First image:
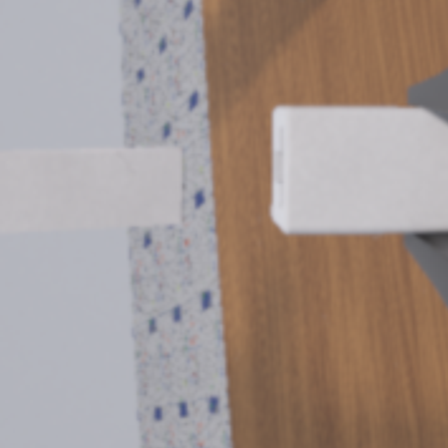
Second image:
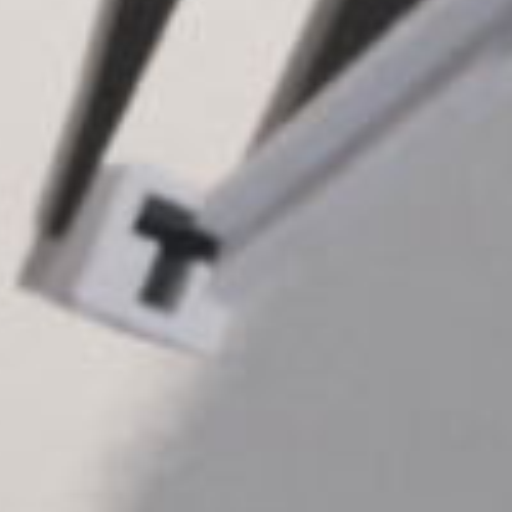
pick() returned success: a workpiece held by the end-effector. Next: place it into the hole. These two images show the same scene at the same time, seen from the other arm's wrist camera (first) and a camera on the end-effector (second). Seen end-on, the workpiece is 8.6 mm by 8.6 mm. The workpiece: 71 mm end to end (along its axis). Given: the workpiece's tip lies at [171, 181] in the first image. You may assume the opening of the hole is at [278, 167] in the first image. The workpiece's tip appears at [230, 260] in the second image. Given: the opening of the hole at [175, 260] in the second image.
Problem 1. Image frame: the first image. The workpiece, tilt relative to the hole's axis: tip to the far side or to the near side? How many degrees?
Far side, 20°

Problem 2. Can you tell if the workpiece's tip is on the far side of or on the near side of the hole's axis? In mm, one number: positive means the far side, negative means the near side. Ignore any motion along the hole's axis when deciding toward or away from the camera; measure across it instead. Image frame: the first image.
-0.9

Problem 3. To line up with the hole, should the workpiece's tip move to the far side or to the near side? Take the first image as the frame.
Far side

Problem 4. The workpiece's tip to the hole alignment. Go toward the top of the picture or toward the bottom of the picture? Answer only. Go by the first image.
Up

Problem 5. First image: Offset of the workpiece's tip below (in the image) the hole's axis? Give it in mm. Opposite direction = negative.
1.8

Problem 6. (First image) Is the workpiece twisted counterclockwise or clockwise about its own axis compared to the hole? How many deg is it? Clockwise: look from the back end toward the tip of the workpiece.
Clockwise, 5°
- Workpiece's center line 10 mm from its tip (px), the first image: [89, 184]
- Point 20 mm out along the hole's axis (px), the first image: [110, 165]
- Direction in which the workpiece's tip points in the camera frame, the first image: [0.90, 0.01, 0.44]
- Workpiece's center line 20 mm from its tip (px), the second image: [328, 184]
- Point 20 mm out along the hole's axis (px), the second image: [227, 265]
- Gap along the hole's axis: 12.7 mm
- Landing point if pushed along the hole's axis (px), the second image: [197, 257]
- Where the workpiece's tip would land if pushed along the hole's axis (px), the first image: [279, 182]

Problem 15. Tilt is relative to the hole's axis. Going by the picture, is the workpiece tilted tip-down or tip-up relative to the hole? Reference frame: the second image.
tip-down

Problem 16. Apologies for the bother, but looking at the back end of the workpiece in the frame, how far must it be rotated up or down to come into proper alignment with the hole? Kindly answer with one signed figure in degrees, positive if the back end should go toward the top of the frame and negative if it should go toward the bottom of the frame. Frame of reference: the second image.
-18°

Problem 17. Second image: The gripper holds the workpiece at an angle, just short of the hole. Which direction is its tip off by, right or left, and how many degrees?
Left, 9 degrees

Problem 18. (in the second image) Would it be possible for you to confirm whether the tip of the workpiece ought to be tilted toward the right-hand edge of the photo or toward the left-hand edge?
It ought to be tilted toward the right-hand edge.
